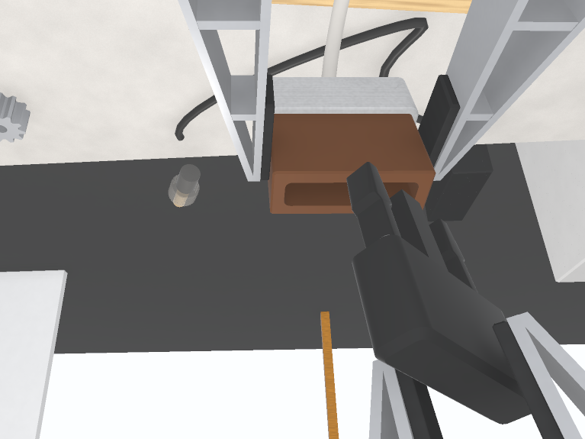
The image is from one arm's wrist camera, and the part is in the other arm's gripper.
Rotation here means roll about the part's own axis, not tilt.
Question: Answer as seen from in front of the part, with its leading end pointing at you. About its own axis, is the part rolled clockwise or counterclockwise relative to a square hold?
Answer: Clockwise
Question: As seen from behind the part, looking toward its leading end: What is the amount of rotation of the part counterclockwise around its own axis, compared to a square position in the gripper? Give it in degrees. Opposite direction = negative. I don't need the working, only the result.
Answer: 19
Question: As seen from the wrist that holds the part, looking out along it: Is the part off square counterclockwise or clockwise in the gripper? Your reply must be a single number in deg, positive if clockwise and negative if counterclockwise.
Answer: -19
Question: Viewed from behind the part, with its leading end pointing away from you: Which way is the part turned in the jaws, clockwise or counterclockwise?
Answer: Counterclockwise
